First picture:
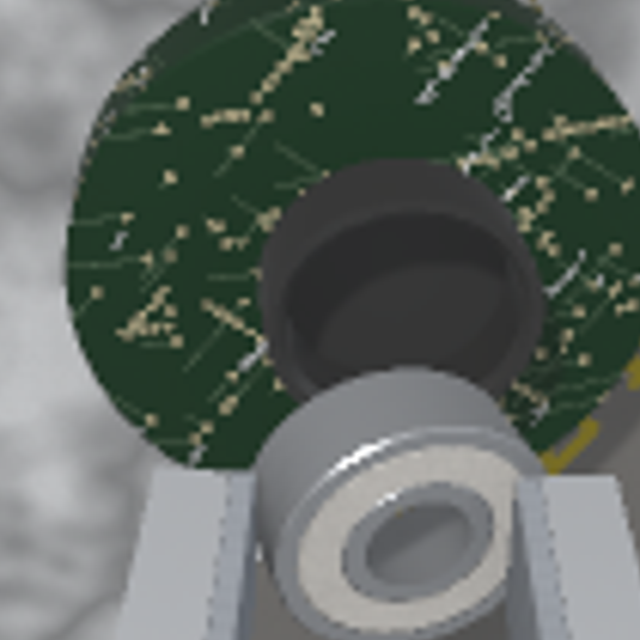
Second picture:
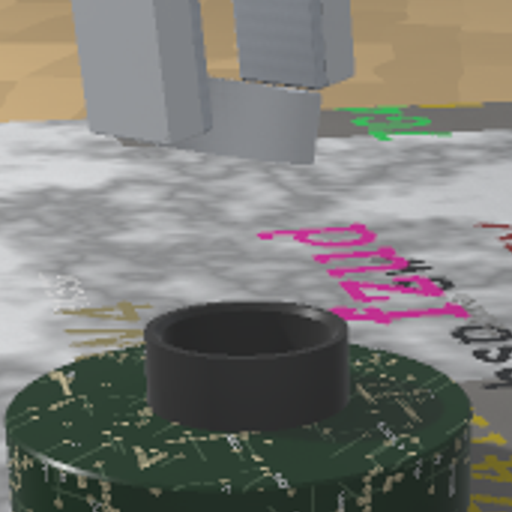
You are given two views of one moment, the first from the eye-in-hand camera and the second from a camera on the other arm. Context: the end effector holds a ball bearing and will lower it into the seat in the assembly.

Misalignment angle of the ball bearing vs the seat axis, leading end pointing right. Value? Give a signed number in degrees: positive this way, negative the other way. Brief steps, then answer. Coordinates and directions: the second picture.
Leading end at [224, 152]
10 mm back along its center line: [233, 76]
If it were straight, that would be at [222, 76]
The difference has a component of 10.8 px right
At about 7.55 px/mm, that's 10.8 / 7.55 = 1.4 mm
Its rear end leans asin(1.4 / 10) = 8° that way, so its leading end points left
=> -8

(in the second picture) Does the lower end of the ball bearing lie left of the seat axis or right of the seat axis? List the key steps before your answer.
Leading end at [224, 152], seat at [246, 327]
Gap along the axis ≈ 26.2 mm
Pushed straight in, it lands at [229, 338]
Its miss has a component of 18.0 px left
Scale that way ≈ 7.11 px/mm
Offset = 18.0 / 7.11 = 2.5 mm
=> left

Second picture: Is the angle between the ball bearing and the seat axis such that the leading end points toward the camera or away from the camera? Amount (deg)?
toward, 9 degrees

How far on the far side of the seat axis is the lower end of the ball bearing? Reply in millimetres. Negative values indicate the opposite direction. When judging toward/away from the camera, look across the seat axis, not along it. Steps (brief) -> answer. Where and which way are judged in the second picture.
The second picture: leading end at [224, 152], seat at [246, 327]
The first picture: leading end at [381, 482], seat at [405, 322]
Let g be the gap along the axis, d the offset away from the second picture's camera, and s the offset to the right in the second picture
s ≈ -2.5 mm
In the second picture it looks 23.7 mm out along the axis: 0.96 g + 0.29 d = 23.7
In the first picture it looks -5.7 mm across the axis (right is positive): 0.89 d + 0.46 s = -5.7
Solving: g = 26.2 mm, d = -5.1 mm
=> -5.1

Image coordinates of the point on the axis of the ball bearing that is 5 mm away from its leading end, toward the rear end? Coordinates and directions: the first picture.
[400, 514]

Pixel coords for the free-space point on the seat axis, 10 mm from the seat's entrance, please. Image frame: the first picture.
[419, 372]

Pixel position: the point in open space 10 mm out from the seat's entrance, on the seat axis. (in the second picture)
[245, 259]

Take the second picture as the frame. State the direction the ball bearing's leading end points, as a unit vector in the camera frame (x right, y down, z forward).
[-0.14, 0.97, 0.20]

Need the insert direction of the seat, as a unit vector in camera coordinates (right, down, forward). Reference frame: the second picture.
[-0.01, 0.93, 0.36]

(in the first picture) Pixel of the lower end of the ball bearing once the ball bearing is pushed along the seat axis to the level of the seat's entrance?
[351, 336]

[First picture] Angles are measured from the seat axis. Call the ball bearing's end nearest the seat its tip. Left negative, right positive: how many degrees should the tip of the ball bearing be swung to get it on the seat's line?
12°

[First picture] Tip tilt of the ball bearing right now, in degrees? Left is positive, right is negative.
+12°
